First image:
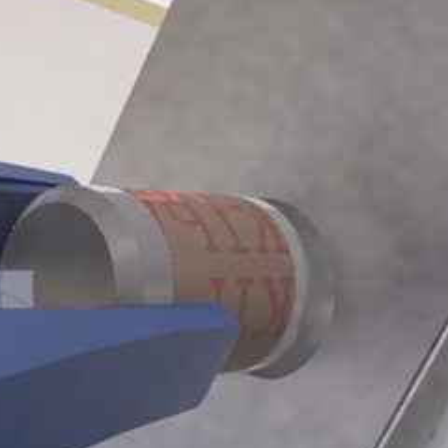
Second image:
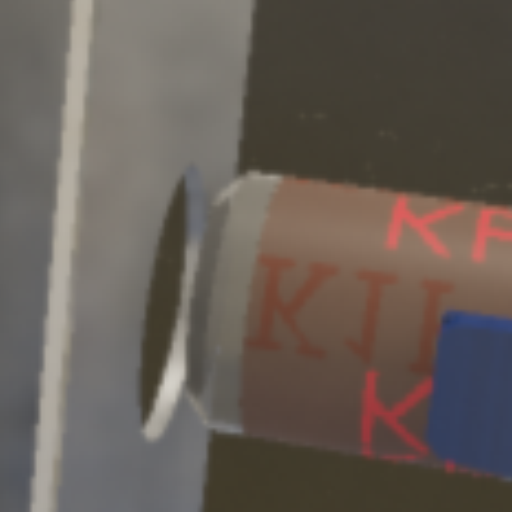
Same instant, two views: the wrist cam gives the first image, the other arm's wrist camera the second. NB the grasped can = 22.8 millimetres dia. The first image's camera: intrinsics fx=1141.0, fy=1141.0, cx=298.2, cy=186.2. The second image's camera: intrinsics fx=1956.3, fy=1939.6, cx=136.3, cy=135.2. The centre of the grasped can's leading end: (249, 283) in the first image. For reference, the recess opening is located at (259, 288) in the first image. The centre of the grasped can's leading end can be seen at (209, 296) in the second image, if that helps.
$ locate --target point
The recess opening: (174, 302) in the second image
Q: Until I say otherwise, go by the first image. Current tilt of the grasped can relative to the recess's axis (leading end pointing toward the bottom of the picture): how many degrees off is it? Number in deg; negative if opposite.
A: 0.0
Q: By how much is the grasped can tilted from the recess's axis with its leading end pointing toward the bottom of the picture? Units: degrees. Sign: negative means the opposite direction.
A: 0.0
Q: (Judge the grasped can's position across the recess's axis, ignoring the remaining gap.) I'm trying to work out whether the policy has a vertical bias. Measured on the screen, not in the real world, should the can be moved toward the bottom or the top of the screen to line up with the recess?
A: Bottom
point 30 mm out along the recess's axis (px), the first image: (98, 293)
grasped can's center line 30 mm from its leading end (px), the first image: (82, 287)
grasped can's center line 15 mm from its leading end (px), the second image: (379, 322)
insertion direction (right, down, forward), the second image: [-0.97, -0.13, 0.21]
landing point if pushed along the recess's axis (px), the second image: (175, 291)
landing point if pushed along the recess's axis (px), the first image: (263, 282)
